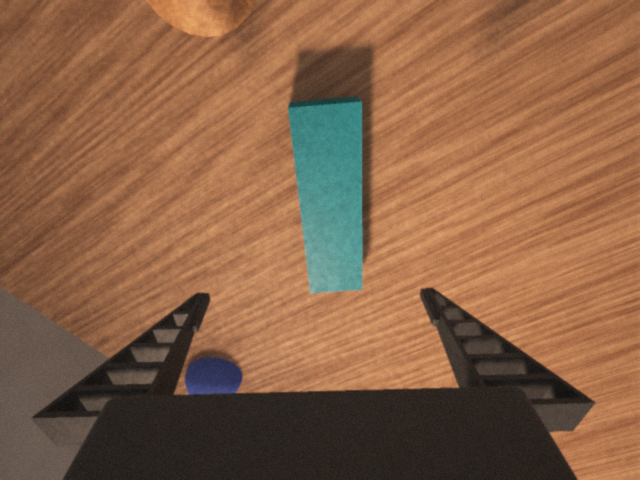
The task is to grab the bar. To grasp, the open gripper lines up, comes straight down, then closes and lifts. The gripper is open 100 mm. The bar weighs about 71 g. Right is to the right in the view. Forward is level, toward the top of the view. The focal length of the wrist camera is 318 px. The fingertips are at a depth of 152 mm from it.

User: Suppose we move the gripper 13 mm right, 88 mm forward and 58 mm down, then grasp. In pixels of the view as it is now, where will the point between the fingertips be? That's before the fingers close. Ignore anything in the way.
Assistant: [338, 73]

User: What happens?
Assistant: The fingers miss it, and close on air.

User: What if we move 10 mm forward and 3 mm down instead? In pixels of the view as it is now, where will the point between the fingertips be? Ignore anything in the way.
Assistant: [315, 273]

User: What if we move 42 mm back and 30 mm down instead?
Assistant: [315, 312]
